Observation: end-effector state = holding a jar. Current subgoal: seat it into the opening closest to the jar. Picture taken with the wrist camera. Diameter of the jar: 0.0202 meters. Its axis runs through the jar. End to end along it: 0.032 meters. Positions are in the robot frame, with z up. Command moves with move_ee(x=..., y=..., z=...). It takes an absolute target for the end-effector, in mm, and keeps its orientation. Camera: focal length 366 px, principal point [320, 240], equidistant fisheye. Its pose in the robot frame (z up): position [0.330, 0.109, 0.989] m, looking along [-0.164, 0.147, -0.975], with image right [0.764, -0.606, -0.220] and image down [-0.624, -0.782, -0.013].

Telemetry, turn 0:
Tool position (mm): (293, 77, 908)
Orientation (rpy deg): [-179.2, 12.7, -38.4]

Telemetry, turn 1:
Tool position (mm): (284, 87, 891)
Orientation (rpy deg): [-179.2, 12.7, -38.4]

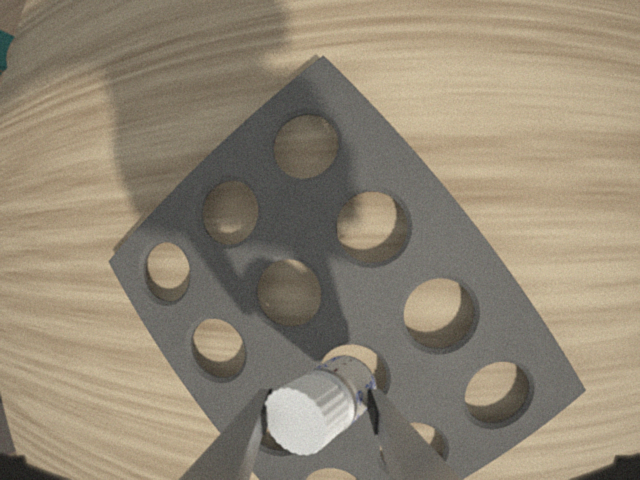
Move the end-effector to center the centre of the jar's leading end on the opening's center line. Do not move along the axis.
move_ee(x=280, y=85, z=891)
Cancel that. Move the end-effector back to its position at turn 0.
move_ee(x=293, y=77, z=908)
